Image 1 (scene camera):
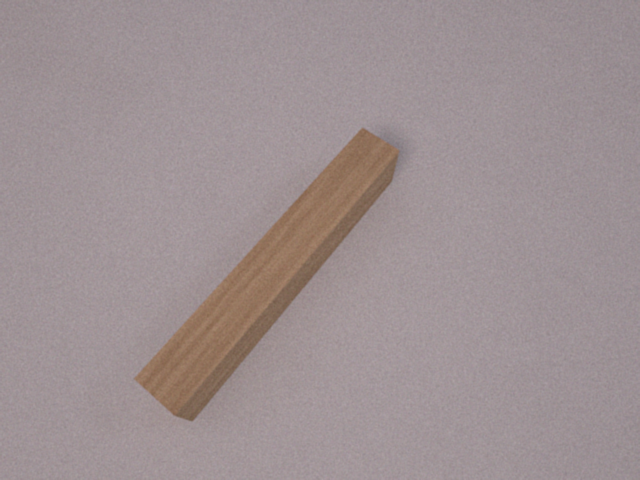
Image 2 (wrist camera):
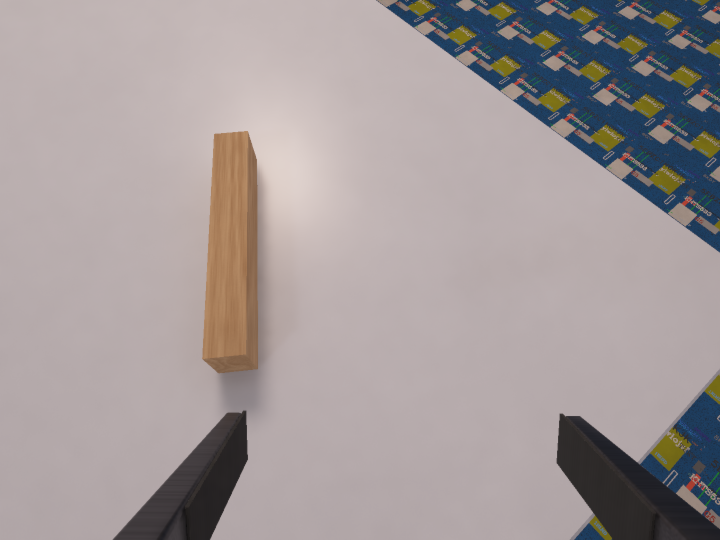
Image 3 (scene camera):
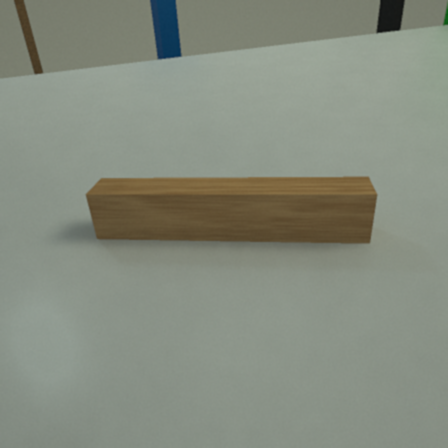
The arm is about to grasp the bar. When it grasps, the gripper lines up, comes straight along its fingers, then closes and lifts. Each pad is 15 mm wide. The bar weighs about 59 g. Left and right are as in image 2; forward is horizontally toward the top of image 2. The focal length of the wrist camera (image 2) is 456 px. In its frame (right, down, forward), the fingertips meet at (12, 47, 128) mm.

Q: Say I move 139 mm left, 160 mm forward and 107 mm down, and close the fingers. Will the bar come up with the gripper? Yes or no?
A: No

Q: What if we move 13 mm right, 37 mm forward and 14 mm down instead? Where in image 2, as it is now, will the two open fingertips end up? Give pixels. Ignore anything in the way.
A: (306, 325) and (560, 327)

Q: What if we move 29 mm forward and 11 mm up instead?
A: (249, 323) and (551, 325)

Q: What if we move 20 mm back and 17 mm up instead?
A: (220, 514) and (602, 519)

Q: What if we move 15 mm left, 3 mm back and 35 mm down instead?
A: (227, 457) and (478, 459)

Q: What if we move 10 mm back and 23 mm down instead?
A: (260, 478) and (537, 481)

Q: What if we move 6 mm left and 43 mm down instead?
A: (257, 450) and (496, 453)

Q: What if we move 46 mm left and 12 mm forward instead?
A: (95, 392) and (391, 394)

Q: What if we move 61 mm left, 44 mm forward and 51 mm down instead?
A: (144, 341) and (348, 342)
